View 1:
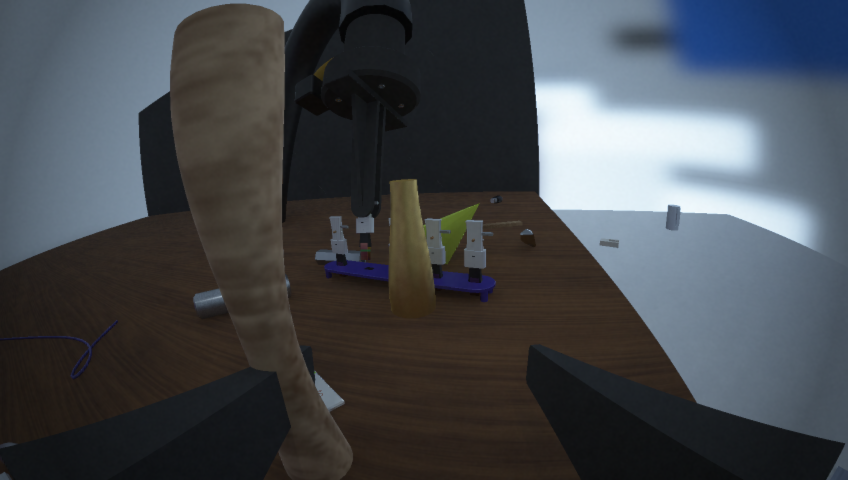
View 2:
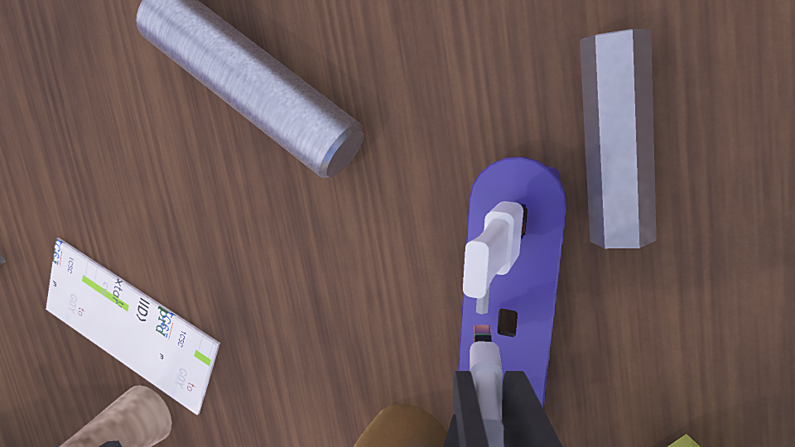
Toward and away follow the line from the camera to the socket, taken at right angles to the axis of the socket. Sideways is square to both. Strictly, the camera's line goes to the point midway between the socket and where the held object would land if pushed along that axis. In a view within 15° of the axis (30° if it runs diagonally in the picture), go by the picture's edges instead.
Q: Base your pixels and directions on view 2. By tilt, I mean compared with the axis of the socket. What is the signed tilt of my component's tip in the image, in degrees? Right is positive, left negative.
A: -12°

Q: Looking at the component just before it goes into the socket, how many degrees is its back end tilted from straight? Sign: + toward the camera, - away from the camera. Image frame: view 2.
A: +10°

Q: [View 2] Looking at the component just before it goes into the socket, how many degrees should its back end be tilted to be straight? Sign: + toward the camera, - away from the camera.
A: -10°

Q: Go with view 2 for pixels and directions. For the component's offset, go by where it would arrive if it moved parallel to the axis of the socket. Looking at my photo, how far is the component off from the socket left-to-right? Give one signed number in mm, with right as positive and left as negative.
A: -4 mm

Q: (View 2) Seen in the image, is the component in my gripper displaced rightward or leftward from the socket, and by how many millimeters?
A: Leftward, 4 mm

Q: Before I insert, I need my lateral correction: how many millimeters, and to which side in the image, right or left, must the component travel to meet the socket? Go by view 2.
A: 4 mm, right

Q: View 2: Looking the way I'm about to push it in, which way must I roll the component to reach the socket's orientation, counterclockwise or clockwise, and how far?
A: Clockwise, 4°.

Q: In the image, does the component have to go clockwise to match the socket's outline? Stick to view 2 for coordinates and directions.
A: Yes.

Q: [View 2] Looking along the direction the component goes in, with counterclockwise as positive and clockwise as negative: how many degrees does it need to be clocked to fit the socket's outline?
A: -4°

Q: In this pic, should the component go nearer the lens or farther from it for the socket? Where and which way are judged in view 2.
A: Nearer

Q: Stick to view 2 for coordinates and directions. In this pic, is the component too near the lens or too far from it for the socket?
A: Too far
